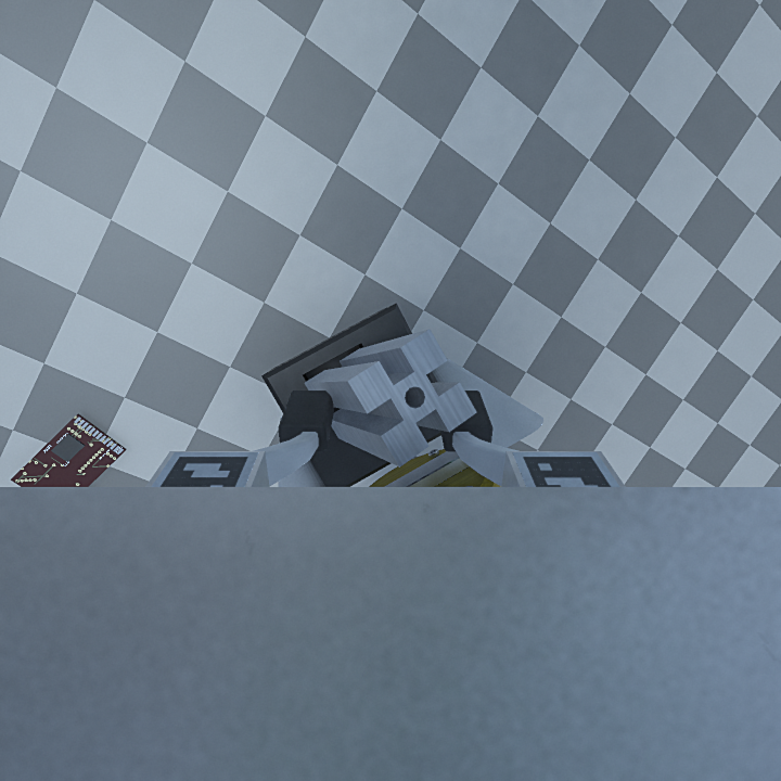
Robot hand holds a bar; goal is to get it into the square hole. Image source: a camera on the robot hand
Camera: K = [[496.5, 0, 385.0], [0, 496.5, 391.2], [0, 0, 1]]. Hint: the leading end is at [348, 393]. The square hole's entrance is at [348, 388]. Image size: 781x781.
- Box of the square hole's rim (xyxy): [302, 342, 392, 432]
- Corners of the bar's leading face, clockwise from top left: [304, 382], [359, 349], [391, 403], [338, 438]
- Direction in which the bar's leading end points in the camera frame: [-0.30, -0.01, 0.95]
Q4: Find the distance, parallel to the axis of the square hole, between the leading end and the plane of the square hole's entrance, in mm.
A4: Unclear from nearly end-on: probably 3 to 21 mm. A look from the side would help.
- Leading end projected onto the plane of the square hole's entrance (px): [346, 390]
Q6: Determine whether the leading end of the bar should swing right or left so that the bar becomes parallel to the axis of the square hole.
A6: Right
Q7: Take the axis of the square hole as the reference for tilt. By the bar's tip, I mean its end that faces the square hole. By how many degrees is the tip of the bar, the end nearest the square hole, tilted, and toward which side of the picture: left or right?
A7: 10° to the left
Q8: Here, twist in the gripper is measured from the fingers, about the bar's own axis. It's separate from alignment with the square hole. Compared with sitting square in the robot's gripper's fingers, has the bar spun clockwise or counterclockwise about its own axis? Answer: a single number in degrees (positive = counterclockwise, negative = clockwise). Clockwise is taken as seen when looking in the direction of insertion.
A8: 32
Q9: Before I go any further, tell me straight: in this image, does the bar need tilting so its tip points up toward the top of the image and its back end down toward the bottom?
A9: Yes
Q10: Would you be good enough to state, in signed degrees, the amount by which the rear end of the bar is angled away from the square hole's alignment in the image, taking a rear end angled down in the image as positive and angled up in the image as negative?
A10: -5°
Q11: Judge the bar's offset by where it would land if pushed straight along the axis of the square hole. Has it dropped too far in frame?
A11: Yes
